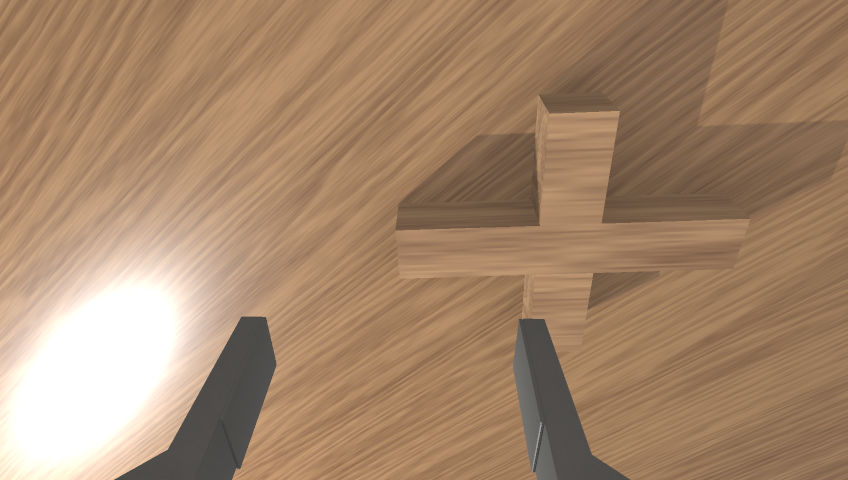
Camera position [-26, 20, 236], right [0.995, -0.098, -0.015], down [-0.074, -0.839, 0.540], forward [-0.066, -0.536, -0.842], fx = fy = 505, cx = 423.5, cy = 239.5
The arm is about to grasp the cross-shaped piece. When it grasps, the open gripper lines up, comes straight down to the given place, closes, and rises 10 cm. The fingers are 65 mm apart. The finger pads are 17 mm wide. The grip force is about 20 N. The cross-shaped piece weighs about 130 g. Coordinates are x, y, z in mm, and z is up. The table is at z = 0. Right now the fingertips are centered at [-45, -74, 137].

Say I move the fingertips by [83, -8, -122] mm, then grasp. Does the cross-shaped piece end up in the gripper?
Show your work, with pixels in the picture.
Open fingertips: [519, 158] and [658, 158]
Their height above the table: 15 mm
Way in: clear.
The fingers overlap it by 12 mm from their tips.
Width at the pads: 29 mm
Once gripped, the pads press on it head-on.
Weight: about 130 g
Center of mass: [561, 235], 43 mm horizontally from the middle of where it's gripped
The pads can hold that.
Answer: Yes.
